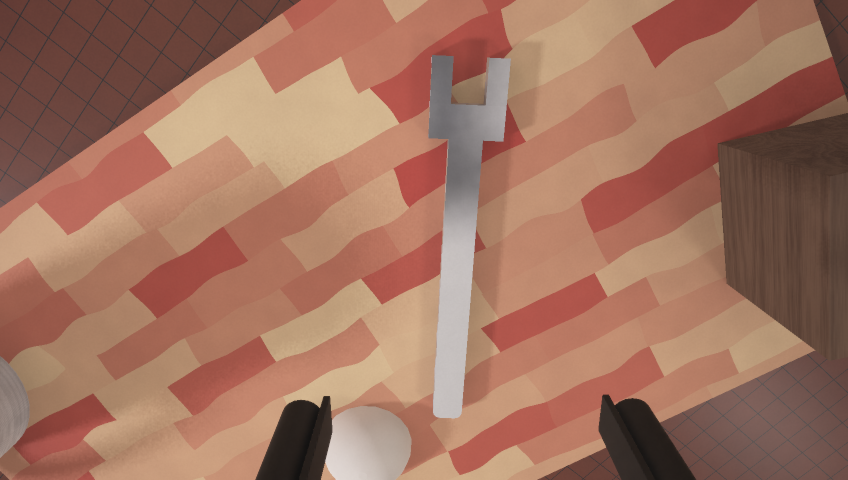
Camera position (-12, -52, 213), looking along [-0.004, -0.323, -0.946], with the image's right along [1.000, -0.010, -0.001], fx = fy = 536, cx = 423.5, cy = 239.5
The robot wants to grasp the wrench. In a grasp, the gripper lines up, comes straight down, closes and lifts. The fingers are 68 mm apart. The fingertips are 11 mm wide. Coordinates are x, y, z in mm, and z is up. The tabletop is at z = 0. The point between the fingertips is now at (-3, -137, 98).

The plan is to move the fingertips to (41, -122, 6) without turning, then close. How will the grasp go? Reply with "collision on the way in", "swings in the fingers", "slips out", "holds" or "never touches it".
collision on the way in
